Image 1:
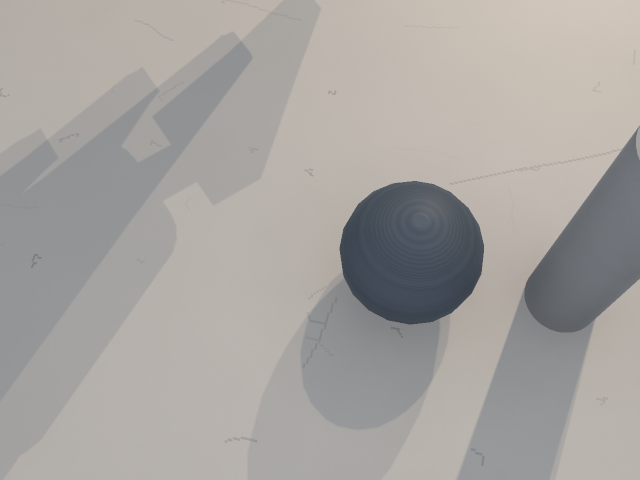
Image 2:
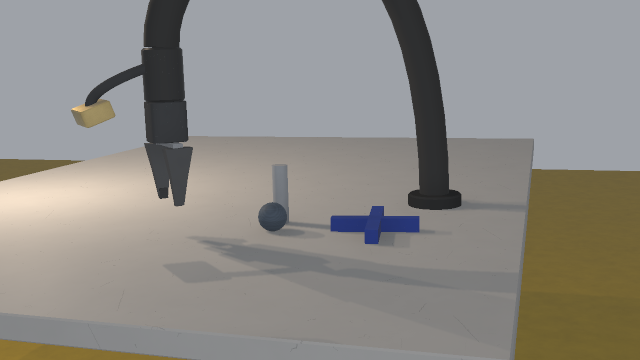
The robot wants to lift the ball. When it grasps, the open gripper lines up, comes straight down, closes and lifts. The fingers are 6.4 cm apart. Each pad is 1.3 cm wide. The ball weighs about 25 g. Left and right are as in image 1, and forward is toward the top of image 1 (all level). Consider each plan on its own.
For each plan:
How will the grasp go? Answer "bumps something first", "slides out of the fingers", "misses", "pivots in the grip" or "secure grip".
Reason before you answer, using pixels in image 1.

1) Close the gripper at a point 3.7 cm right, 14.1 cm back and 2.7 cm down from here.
Open fingertips: (325, 302) and (498, 192)
Their height above the table: 2.6 cm
Way in: clear.
The fingers overlap it by 1.7 cm from their tips.
Width at the pads: 4.1 cm
Once gripped, the pads press on it about 10° from head-on.
Weight: about 25 g
Center of mass: (411, 252), 0.0 cm horizontally from the middle of where it's gripped
The pads can hold that.
Answer: secure grip

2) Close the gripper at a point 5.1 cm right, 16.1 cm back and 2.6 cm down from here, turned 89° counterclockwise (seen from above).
Open fingertips: (401, 222) and (538, 402)
Their height above the table: 2.7 cm
Way in: a finger hits the ball at (401, 202).
Answer: bumps something first

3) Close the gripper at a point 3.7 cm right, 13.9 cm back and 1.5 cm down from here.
Open fingertips: (322, 279) and (503, 166)
Their height above the table: 3.8 cm
Way in: clear.
The fingers overlap it by 0.5 cm from their tips.
They meet a corner or a slope.
That's too steep for friction to hold.
Answer: slides out of the fingers

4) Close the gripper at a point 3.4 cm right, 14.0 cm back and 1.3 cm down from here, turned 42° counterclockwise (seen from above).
Open fingertips: (386, 327) and (430, 127)
Their height above the table: 4.0 cm
Way in: clear.
The fingers overlap it by 0.3 cm from their tips.
They meet a corner or a slope.
That's too steep for friction to hold.
Answer: slides out of the fingers

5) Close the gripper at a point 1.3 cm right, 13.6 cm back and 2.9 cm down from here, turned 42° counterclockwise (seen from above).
Open fingertips: (306, 330) and (355, 144)
Their height above the table: 2.4 cm
Way in: clear.
The fingers overlap it by 0.9 cm from their tips.
They meet a corner or a slope.
That's too steep for friction to hold.
Answer: slides out of the fingers

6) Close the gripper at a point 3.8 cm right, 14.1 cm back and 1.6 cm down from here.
Open fingertips: (326, 289) and (507, 175)
Their height above the table: 3.7 cm
Way in: clear.
The fingers overlap it by 0.6 cm from their tips.
They meet a corner or a slope.
That's too steep for friction to hold.
Answer: slides out of the fingers
